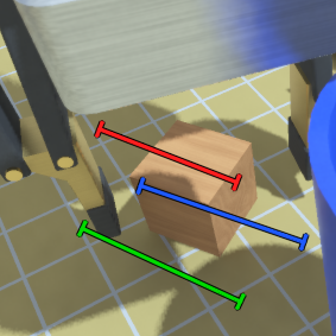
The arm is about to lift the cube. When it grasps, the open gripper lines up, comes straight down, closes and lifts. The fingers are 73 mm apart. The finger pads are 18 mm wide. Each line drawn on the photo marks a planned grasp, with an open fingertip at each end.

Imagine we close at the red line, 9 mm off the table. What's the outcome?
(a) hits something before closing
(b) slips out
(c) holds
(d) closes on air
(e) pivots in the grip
a
